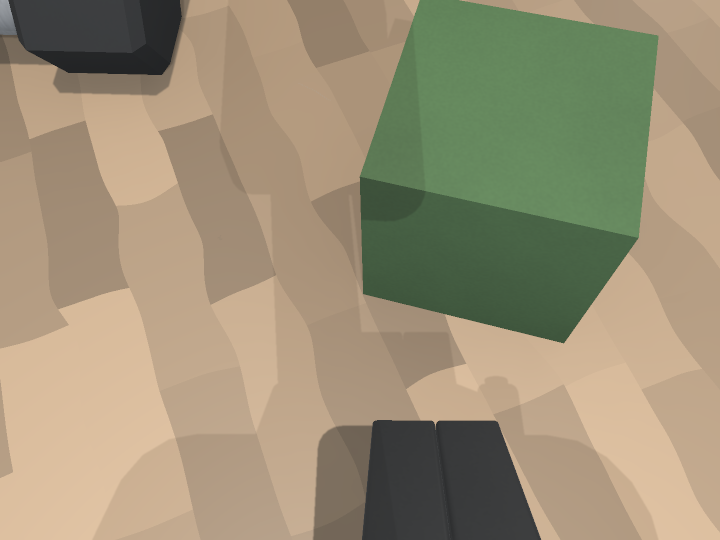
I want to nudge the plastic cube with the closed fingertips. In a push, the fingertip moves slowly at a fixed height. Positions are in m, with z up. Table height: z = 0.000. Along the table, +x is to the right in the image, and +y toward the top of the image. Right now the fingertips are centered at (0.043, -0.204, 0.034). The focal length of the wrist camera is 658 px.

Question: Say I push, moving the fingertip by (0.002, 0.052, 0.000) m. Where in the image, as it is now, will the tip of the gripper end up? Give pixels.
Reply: (428, 200)

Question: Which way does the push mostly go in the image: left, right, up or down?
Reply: up

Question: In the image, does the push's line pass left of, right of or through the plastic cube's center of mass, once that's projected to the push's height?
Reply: Left of it

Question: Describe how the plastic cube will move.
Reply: It slides, and turns clockwise by about 10° (seen from above).

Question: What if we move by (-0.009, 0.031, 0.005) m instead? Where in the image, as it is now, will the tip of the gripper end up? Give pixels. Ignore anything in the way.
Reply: (376, 280)

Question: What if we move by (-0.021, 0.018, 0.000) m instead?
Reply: (308, 360)

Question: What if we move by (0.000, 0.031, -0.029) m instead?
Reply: (415, 349)
